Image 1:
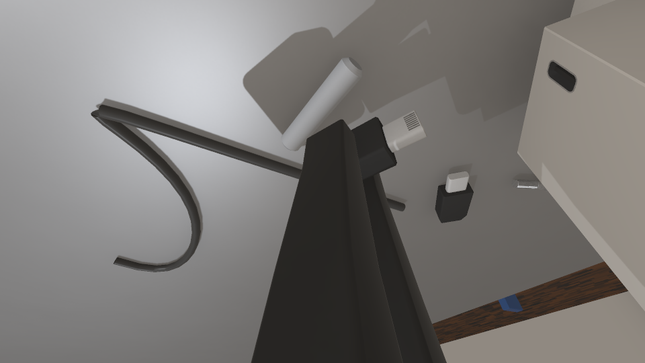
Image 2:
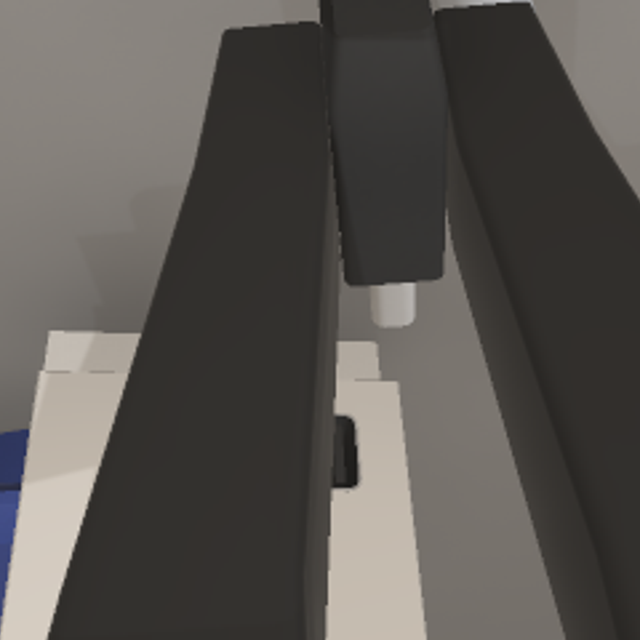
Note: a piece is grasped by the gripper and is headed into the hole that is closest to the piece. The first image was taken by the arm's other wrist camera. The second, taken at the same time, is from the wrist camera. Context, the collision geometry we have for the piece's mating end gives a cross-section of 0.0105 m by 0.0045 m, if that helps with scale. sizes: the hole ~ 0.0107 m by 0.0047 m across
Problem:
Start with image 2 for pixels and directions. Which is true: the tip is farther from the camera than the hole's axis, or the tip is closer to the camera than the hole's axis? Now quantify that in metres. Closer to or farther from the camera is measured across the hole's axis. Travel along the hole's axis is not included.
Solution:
0.0000 m
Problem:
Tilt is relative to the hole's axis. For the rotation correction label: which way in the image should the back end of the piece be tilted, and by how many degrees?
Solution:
Right, 11°
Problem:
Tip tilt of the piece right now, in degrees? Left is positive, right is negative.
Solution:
-11°
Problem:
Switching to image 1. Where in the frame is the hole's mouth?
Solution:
(561, 76)
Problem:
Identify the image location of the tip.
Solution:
(421, 122)
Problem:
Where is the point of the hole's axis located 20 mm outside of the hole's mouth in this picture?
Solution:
(481, 102)
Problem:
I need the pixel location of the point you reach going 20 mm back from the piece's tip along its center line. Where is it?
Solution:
(363, 151)
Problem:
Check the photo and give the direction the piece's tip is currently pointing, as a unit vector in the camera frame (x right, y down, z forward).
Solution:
[0.83, -0.39, -0.39]
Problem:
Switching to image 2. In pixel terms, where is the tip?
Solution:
(390, 287)
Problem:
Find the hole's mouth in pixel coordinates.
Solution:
(339, 451)
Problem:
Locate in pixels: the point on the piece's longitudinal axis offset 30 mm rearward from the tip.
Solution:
(381, 79)
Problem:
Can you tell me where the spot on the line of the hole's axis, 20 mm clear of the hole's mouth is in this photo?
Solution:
(364, 372)
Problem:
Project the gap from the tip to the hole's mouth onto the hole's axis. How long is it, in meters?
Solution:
0.0374 m
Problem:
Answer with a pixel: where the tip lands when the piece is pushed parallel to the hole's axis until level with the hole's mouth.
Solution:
(339, 451)
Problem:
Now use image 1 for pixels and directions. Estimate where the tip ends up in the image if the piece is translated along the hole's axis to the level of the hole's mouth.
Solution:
(561, 76)
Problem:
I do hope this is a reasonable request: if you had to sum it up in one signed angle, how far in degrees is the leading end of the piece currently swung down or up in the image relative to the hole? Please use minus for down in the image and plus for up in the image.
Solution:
+9°
